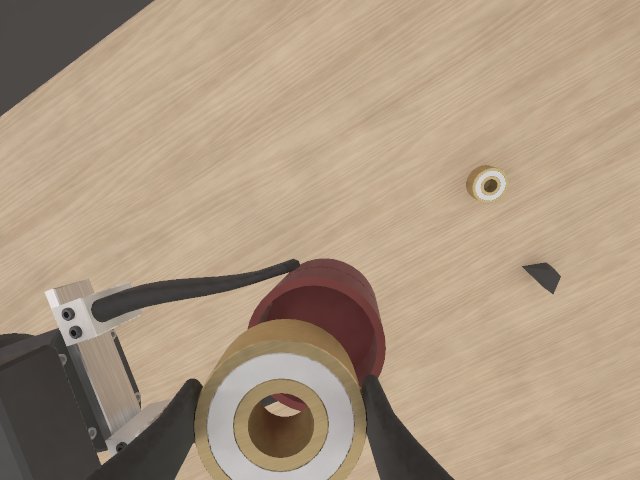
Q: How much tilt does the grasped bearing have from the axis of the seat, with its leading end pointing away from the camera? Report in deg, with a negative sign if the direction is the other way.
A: 5
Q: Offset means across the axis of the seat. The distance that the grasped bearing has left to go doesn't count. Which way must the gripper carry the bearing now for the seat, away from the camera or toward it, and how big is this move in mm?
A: Toward the camera, 6 mm.
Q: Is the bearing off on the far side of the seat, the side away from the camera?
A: Yes
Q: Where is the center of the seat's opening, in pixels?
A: (314, 346)
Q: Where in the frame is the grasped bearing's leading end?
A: (285, 389)
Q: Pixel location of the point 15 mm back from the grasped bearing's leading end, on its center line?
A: (281, 420)
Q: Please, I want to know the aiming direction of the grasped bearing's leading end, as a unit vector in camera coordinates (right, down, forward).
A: [-0.04, -0.04, 1.00]
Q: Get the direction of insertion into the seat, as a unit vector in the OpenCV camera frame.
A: [0.09, -0.09, 0.99]
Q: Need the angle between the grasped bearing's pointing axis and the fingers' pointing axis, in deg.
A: 0°
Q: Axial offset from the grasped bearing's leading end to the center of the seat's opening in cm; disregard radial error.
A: 1.9 cm
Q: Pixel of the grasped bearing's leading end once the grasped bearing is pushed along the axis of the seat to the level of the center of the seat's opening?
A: (296, 360)
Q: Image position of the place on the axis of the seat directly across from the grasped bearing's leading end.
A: (306, 373)
